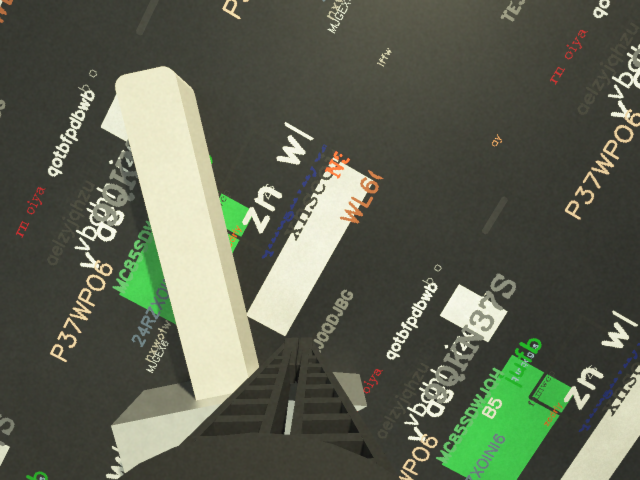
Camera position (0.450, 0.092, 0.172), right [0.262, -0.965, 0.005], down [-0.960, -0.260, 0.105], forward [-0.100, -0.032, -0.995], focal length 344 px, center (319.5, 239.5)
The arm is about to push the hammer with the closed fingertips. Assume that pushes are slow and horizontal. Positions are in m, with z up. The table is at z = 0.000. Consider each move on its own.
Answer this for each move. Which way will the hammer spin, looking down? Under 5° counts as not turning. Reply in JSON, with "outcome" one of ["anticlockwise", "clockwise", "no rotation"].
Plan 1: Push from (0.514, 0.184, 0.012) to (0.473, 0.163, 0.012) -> {"outcome": "no rotation"}
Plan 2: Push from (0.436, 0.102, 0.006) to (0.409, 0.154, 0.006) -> {"outcome": "anticlockwise"}
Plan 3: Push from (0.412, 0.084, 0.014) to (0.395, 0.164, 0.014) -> {"outcome": "anticlockwise"}
